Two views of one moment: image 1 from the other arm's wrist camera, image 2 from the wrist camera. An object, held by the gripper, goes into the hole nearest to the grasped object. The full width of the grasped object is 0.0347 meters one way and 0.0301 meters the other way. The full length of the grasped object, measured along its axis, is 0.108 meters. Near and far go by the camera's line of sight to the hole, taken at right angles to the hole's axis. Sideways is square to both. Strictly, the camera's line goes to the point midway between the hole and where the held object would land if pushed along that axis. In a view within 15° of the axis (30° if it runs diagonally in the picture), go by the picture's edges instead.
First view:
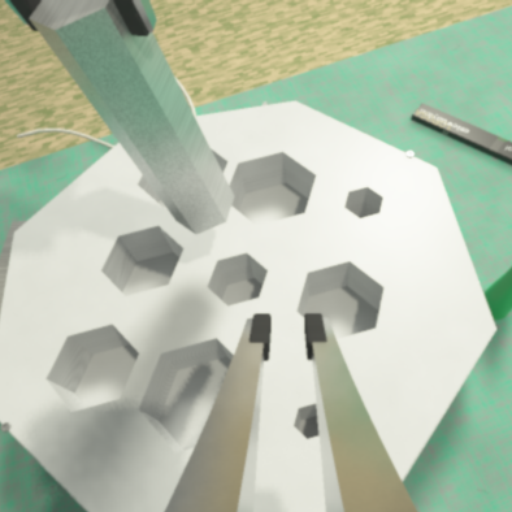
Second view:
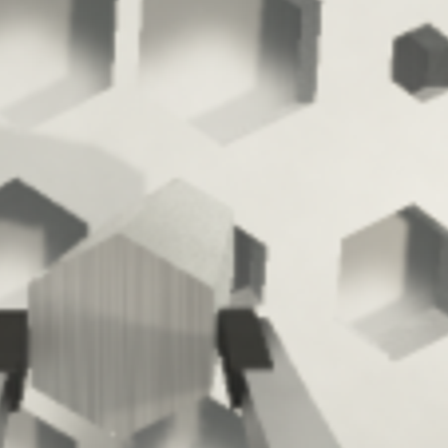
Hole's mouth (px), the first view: [237, 278]
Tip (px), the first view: [205, 208]
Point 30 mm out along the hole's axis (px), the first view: [227, 251]
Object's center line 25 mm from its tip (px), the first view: [185, 175]
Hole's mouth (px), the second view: [214, 272]
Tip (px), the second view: [178, 240]
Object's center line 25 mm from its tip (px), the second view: [169, 255]
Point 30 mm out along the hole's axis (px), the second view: [225, 291]
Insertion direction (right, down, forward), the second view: [-0.03, -0.21, 0.98]
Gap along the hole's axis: 4.36 cm
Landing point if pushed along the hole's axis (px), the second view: [168, 220]
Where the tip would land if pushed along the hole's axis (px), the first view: [222, 252]

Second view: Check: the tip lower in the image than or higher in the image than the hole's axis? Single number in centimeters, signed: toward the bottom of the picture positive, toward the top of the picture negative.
-1.69

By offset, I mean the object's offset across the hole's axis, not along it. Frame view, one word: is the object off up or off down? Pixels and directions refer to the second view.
up

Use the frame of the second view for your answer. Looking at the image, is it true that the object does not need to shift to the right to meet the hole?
No

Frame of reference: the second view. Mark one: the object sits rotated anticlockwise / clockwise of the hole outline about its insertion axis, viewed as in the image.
anticlockwise
